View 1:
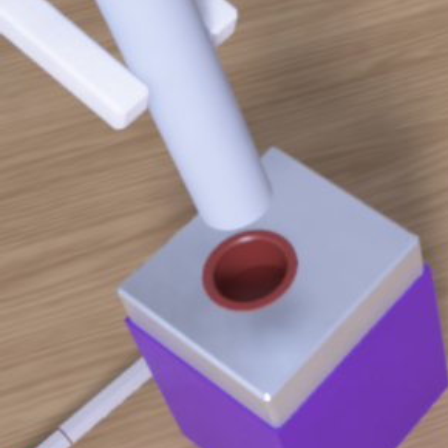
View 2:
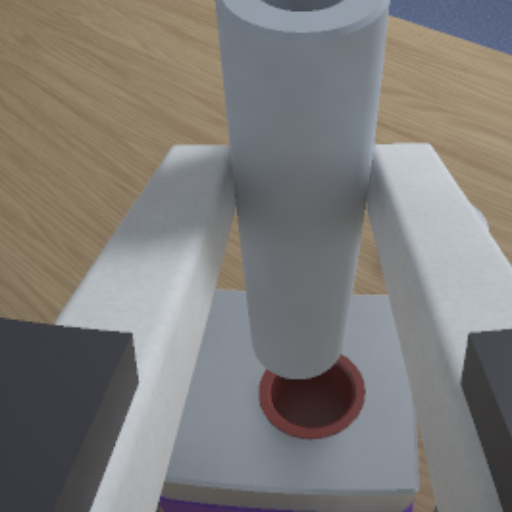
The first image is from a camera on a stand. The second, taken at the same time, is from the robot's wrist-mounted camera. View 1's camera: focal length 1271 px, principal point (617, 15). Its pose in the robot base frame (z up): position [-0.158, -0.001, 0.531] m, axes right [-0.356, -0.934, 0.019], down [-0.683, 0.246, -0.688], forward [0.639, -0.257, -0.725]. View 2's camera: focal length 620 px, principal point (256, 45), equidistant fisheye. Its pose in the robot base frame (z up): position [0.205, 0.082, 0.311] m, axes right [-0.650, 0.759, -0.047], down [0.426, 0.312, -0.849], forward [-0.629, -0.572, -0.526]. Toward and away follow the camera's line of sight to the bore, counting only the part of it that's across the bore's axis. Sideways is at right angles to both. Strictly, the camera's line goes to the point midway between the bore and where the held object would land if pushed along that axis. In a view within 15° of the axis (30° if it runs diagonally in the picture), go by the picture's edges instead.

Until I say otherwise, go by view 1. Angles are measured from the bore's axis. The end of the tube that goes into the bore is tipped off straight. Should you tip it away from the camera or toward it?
away
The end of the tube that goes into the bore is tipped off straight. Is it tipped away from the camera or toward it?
toward
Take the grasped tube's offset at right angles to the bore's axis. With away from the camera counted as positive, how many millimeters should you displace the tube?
-3.5 mm
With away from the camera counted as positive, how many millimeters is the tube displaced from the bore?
3.5 mm
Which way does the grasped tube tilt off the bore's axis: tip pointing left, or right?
Right
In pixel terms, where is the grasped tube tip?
(236, 200)
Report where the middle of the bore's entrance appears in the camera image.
(249, 268)
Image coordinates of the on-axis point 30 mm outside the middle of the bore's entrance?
(233, 222)
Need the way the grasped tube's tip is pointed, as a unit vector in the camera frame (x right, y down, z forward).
[0.07, 0.72, 0.69]
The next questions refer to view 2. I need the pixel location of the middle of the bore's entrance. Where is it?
(312, 390)
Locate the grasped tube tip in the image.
(298, 337)
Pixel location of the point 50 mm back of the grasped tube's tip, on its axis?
(300, 238)
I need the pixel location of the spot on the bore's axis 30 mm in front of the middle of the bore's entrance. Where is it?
(314, 346)
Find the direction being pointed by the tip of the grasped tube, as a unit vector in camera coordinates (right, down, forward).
[0.04, 0.79, 0.61]
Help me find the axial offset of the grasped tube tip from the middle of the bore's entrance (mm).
37.1 mm
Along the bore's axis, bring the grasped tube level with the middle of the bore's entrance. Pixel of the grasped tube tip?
(297, 394)
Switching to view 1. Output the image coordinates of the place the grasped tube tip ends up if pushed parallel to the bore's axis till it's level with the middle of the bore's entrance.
(255, 258)
